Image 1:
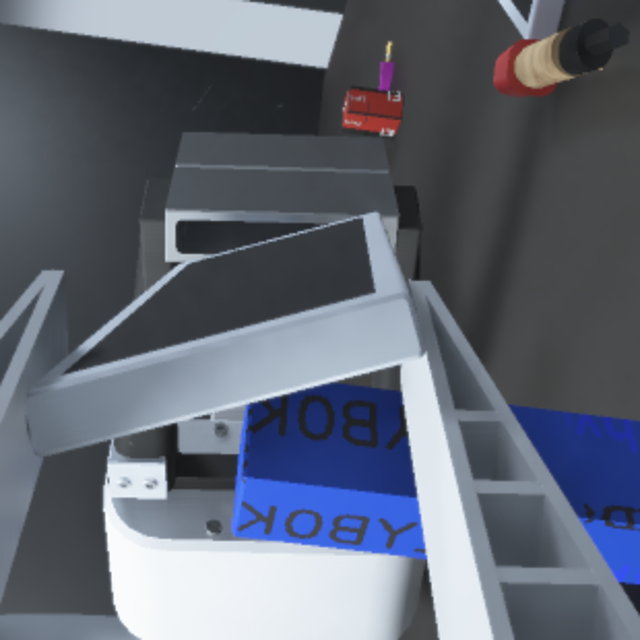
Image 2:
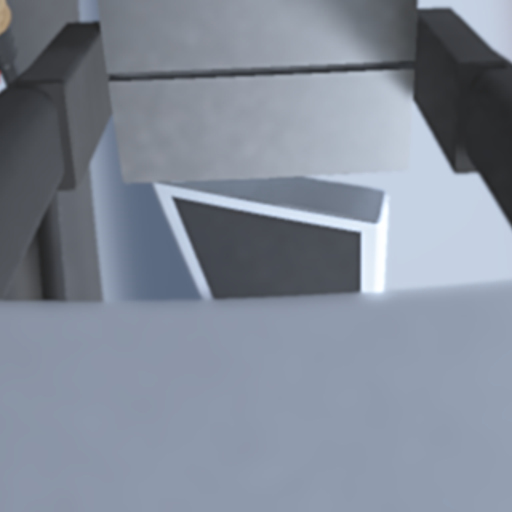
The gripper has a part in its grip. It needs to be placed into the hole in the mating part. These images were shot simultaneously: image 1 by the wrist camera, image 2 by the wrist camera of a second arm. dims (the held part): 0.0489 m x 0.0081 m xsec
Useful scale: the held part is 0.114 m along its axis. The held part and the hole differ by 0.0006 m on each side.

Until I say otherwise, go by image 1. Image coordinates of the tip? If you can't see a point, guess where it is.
(281, 254)

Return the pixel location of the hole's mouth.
(281, 239)

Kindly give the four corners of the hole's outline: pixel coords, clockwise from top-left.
(175, 219), (388, 225), (385, 259), (175, 253)

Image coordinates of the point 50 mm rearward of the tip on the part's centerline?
(263, 289)

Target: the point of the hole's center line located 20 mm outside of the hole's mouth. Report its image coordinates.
(281, 285)

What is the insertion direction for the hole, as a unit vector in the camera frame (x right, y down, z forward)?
[0.00, -0.36, 0.93]

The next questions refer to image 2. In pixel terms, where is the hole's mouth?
(265, 158)

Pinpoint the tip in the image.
(266, 185)

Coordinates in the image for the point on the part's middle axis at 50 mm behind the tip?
(285, 280)

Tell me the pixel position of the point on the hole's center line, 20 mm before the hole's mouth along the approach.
(268, 234)

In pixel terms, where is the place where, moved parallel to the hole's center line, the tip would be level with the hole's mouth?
(265, 158)

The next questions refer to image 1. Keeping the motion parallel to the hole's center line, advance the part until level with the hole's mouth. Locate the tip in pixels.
(281, 240)

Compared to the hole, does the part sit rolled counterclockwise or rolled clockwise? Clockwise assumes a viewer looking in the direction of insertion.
Counterclockwise

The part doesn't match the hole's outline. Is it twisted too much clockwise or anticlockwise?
anticlockwise

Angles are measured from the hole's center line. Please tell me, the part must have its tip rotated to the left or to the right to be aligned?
To the left.

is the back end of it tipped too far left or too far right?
left

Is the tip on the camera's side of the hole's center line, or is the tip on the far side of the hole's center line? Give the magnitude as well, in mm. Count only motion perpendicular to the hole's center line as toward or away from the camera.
Far side, 0.1 mm

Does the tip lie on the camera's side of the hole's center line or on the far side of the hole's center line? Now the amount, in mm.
Far side, 0.1 mm

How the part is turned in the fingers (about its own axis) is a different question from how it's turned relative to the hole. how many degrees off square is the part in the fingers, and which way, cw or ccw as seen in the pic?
17° ccw

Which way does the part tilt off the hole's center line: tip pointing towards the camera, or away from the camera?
Away

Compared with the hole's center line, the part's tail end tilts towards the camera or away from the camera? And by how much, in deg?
Towards, 24°
